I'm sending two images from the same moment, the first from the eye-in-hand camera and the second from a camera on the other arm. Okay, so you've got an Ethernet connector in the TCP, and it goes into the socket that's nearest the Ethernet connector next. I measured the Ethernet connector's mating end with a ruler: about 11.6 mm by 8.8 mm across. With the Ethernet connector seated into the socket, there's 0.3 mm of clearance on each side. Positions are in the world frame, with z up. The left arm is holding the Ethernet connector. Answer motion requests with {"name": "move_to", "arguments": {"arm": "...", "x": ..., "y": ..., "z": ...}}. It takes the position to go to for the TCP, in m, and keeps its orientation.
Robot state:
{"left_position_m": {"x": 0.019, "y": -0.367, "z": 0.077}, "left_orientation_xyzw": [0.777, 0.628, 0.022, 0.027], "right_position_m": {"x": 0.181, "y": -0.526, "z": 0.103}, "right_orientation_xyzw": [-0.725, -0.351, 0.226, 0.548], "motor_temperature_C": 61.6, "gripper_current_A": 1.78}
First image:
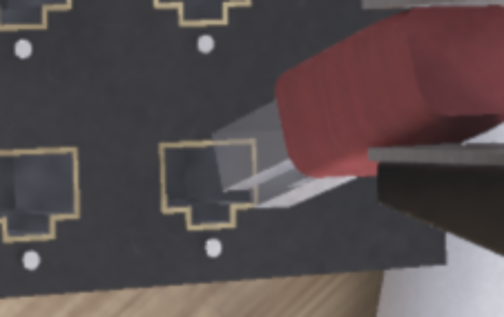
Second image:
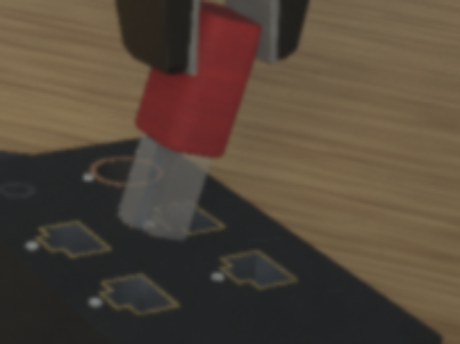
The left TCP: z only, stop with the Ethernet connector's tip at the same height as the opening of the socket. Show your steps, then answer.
Now at {"x": 0.019, "y": -0.367, "z": 0.077}
Move by {"x": 0.000, "y": 0.000, "z": -0.012}
x: 0.019 + 0.000 = 0.019
y: -0.367 + 0.000 = -0.367
z: 0.077 - 0.012 = 0.065
Final answer: {"name": "move_to", "arguments": {"arm": "left", "x": 0.019, "y": -0.367, "z": 0.065}}

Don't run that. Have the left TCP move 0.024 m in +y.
{"name": "move_to", "arguments": {"arm": "left", "x": 0.019, "y": -0.343, "z": 0.077}}
